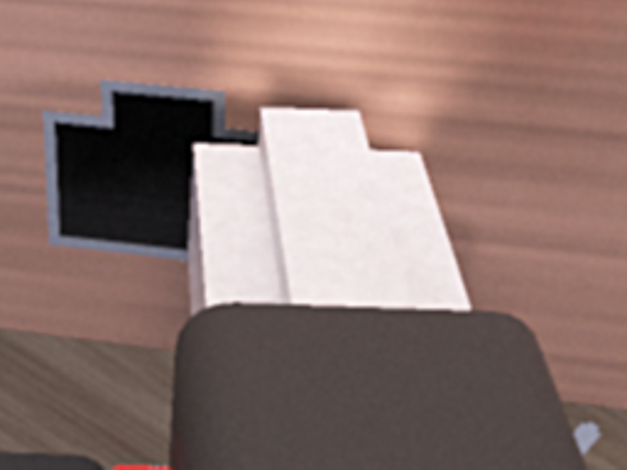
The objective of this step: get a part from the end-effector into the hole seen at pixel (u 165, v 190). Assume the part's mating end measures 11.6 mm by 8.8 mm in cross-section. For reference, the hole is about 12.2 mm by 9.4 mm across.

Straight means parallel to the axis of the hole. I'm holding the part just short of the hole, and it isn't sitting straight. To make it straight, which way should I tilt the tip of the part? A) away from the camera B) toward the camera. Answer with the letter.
B
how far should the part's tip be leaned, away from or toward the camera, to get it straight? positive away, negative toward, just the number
-2.7°
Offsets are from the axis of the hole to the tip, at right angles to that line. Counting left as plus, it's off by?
-7.2 mm
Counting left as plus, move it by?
7.2 mm
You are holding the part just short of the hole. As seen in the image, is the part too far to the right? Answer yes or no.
Yes
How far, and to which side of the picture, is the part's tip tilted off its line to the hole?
11.1° to the left
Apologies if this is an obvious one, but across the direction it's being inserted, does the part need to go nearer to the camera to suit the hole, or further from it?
further
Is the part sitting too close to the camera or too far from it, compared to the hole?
Too close
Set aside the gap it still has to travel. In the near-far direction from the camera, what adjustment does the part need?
Move it farther from the camera.
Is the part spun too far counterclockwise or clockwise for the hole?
Clockwise
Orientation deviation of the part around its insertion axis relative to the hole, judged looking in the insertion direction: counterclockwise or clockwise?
clockwise
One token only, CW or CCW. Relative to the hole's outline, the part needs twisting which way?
CCW
